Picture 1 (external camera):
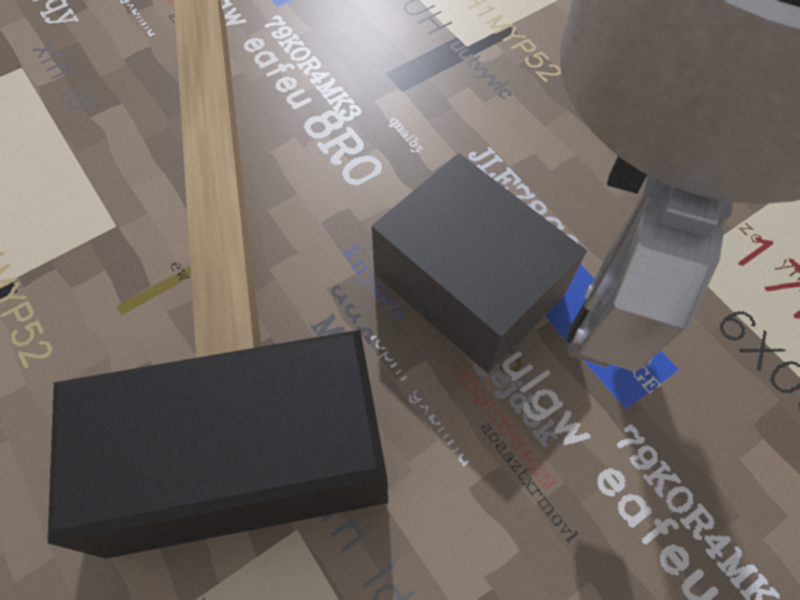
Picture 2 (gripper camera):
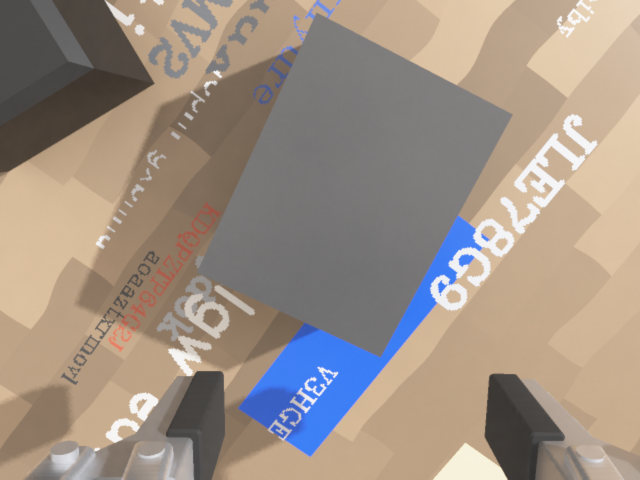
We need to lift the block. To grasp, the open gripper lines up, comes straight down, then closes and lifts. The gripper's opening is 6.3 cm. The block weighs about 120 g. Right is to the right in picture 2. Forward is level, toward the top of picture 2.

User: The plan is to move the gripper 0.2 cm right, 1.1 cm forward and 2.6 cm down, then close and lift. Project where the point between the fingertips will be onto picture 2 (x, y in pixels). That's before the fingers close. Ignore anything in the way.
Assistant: [357, 325]

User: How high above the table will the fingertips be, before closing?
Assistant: 2.2 cm

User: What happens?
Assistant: It slips out as the fingers close.
